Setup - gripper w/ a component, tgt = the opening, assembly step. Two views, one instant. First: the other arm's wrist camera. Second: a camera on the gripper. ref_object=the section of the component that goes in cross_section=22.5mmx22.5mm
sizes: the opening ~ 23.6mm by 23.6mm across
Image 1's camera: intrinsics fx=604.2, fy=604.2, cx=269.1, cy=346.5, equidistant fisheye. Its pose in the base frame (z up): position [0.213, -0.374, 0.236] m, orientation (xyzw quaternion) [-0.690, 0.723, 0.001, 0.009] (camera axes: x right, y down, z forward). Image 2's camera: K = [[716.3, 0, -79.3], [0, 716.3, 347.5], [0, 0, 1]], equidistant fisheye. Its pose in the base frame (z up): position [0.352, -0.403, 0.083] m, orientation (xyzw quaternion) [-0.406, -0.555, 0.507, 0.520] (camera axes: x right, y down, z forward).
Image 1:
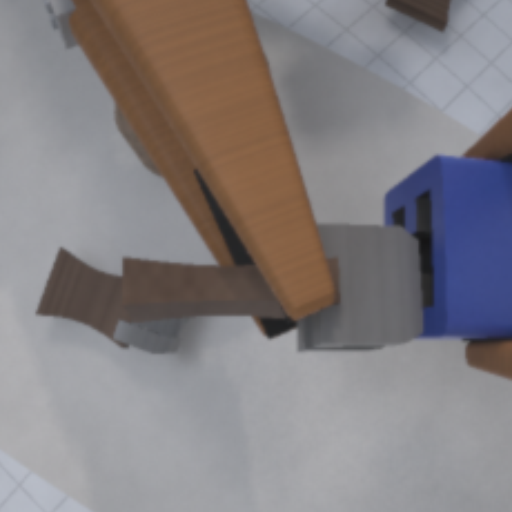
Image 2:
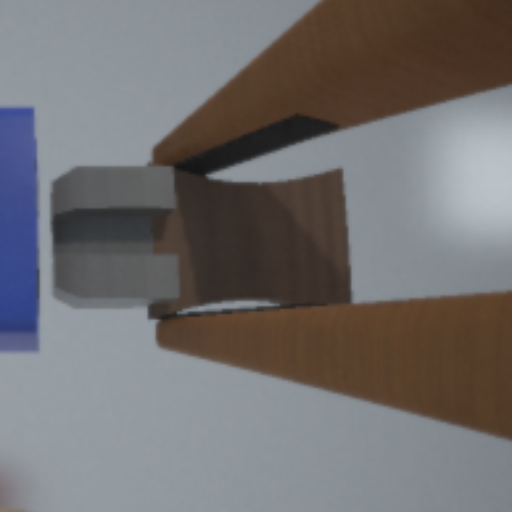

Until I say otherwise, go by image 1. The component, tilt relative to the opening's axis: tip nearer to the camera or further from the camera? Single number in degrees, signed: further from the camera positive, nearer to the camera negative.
1
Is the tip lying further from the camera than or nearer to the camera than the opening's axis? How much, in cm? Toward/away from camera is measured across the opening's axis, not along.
0.28 cm nearer
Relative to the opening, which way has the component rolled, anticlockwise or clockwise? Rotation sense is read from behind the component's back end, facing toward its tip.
anticlockwise
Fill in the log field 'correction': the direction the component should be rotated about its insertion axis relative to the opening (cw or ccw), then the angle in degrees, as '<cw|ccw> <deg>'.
cw 4
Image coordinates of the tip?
(404, 293)
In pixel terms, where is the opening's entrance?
(411, 254)
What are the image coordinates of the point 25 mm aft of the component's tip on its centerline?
(286, 292)
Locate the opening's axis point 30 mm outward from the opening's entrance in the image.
(272, 250)
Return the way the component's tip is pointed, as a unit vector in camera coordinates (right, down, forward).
[0.99, -0.01, 0.15]
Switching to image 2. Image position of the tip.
(52, 242)
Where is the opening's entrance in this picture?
(38, 240)
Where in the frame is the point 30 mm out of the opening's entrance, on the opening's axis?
(211, 241)
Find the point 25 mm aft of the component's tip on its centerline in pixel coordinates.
(187, 241)
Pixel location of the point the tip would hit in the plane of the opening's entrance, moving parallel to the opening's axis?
(38, 242)
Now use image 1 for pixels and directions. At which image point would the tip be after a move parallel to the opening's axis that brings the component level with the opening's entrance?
(415, 293)
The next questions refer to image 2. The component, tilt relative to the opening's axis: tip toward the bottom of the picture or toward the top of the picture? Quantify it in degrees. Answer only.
1 deg down
